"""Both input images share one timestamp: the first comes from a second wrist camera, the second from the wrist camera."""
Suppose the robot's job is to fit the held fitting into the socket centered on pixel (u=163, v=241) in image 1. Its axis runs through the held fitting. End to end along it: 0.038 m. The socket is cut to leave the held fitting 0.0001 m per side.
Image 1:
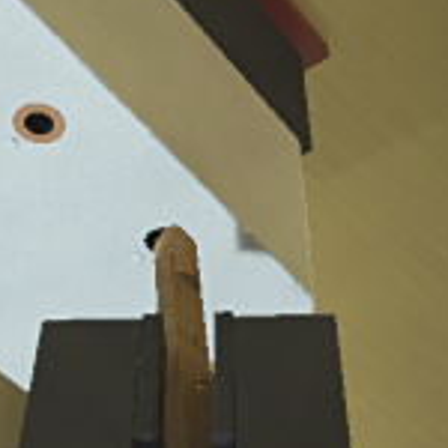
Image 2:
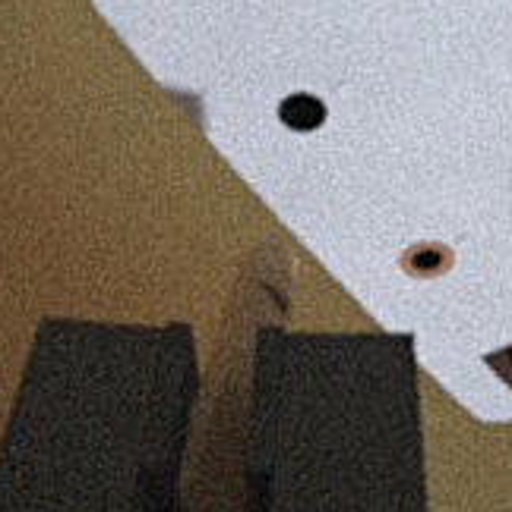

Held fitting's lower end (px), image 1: (173, 231)
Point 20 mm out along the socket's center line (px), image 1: (156, 346)
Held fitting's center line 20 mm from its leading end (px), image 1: (185, 350)
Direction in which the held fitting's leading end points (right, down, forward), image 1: [-0.09, -0.59, 0.80]
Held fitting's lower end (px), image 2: (276, 243)
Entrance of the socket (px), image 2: (302, 112)
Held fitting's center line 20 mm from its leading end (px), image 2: (244, 368)
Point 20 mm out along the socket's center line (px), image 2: (295, 224)
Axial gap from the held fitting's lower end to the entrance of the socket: 9.9 mm
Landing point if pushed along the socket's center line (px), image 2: (281, 190)
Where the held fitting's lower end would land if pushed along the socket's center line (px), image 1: (176, 183)
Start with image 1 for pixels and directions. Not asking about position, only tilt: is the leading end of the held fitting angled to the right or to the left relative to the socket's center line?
Left
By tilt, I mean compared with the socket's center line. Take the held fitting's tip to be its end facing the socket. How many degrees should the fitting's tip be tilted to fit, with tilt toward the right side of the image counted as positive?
6°
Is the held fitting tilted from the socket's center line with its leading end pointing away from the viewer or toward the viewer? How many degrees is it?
1 degree toward
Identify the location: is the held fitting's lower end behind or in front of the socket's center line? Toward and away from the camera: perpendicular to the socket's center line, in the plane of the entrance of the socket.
In front
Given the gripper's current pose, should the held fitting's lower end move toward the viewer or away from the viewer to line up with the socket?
Away
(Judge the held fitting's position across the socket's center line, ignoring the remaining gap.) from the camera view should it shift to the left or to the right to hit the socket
to the left
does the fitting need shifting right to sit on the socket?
no
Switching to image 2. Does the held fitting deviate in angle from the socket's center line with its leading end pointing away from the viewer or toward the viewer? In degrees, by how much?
1 degree away
